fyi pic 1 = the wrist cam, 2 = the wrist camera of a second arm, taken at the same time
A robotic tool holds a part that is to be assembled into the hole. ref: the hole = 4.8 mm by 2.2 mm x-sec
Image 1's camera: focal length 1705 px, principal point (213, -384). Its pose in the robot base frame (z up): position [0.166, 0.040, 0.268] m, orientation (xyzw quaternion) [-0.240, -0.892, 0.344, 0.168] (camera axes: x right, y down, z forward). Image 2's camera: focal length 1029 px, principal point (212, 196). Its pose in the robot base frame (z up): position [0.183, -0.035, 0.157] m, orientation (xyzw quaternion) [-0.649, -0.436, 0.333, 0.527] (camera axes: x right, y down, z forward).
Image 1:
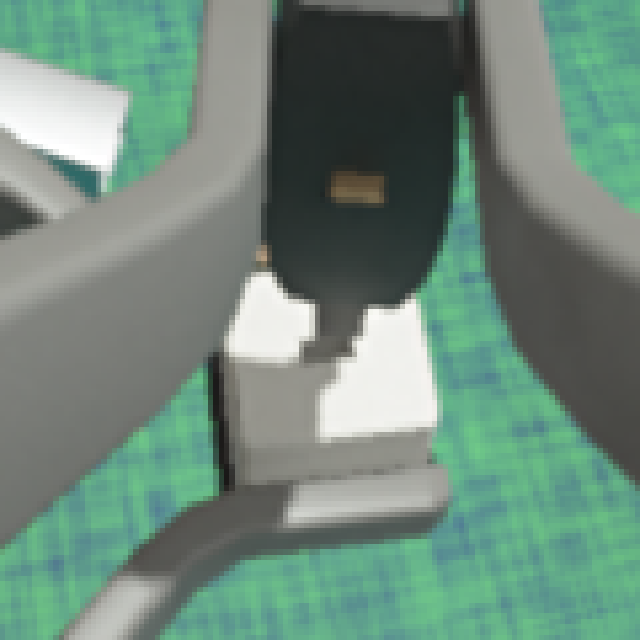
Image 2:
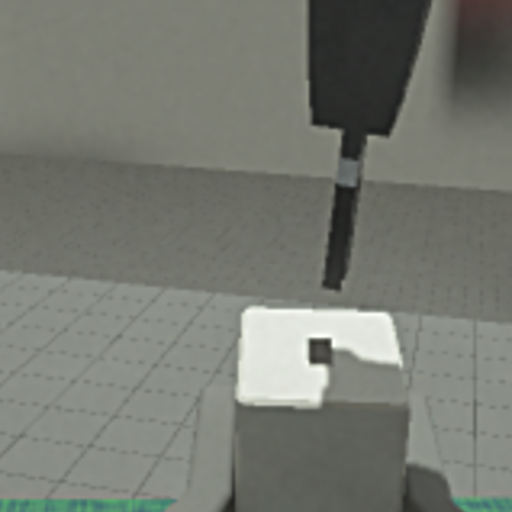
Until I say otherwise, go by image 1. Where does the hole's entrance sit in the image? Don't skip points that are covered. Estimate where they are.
(327, 348)
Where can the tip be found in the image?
(337, 328)
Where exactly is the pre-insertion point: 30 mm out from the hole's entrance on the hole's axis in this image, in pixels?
(345, 187)
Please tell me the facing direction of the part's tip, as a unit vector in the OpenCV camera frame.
[0.02, 0.64, 0.77]
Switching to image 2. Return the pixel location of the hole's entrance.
(320, 351)
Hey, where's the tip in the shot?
(335, 279)
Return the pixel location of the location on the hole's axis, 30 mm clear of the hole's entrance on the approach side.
(338, 8)
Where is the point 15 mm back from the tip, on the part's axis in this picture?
(358, 112)
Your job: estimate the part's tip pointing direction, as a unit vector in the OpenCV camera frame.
[-0.08, 0.92, 0.38]
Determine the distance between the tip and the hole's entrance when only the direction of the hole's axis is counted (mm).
6.8 mm
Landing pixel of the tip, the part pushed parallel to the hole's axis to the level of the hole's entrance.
(331, 349)
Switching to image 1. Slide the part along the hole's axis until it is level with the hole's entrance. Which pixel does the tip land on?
(333, 360)
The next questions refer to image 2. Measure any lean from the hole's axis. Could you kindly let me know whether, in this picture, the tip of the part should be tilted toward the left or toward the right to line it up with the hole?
The tip should be tilted toward the right.
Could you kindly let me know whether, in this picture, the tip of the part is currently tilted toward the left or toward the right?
The tip is tilted toward the left.
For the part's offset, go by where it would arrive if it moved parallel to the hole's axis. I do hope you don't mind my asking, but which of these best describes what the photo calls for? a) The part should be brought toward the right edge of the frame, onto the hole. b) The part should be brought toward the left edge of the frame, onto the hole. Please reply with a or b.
b
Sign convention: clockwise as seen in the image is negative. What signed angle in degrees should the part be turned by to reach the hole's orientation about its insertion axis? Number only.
13
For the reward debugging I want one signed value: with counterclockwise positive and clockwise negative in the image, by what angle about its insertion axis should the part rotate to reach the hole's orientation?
13°
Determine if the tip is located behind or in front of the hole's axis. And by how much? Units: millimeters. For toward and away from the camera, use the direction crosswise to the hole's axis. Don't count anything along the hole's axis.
behind, 0.5 mm
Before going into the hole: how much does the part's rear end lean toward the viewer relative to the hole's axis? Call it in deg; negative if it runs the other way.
1
